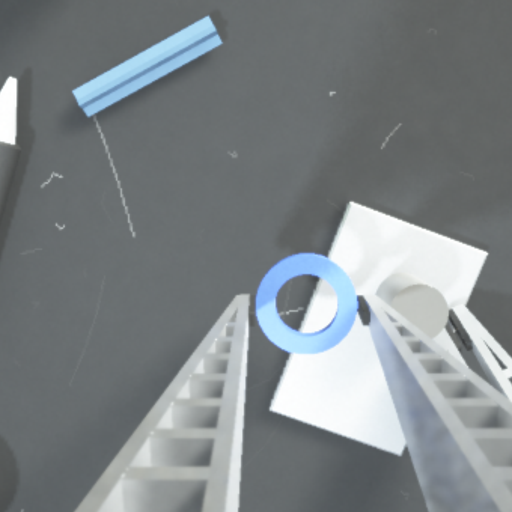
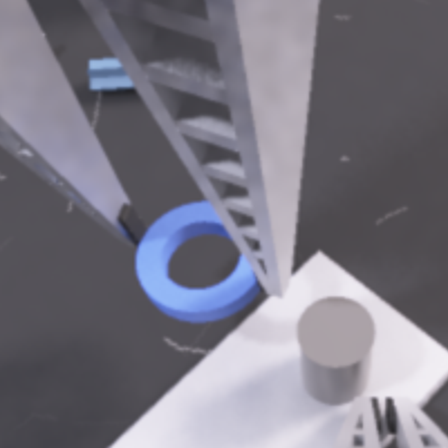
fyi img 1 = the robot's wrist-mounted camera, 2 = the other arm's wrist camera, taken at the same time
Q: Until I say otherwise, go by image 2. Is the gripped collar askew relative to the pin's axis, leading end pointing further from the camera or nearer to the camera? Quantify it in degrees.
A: 2° nearer

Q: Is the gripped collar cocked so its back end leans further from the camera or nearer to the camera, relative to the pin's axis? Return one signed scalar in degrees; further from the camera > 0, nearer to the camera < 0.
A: +2

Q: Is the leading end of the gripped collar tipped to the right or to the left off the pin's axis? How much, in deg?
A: 3° right

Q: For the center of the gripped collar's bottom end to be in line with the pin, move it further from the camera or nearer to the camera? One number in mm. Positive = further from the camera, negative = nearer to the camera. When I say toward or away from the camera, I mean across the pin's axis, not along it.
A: -20

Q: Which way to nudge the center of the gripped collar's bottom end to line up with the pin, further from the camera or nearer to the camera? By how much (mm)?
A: 20 mm nearer

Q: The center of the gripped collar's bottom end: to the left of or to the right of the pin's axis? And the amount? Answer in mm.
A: 26 mm left
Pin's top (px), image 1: (418, 313)
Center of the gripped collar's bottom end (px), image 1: (306, 302)
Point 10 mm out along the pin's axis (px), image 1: (427, 321)
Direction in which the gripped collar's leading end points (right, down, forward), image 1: [0.06, -0.16, 0.99]
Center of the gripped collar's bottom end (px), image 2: (205, 266)
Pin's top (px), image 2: (336, 330)
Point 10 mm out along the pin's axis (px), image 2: (336, 309)
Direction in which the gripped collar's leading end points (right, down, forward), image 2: [0.06, 0.40, 0.92]
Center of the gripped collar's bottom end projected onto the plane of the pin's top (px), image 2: (206, 269)
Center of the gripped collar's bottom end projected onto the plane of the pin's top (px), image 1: (306, 301)

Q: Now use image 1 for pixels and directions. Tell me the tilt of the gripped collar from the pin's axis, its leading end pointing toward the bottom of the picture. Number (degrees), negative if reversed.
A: 0
